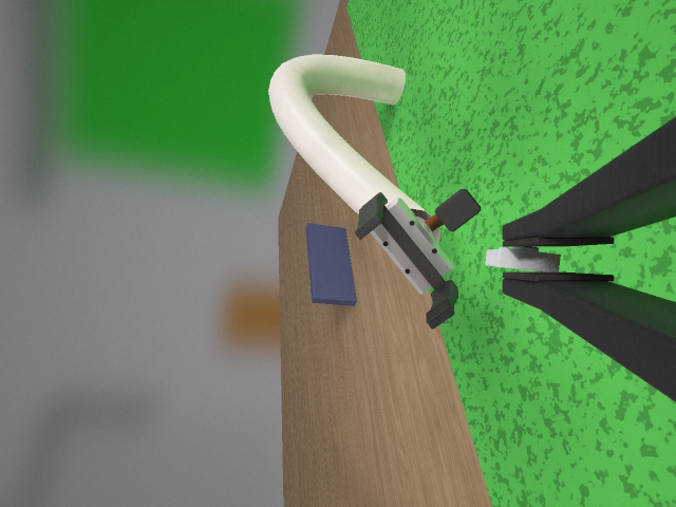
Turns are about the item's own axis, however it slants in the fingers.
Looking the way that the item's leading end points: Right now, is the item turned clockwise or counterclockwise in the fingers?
clockwise
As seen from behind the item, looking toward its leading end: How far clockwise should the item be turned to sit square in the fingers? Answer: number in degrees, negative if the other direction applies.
-7
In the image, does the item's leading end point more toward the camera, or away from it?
away
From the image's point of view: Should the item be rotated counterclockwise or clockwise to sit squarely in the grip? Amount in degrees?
counterclockwise, 7 degrees
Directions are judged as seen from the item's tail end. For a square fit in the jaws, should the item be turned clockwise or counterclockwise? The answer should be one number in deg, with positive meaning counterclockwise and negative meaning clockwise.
7
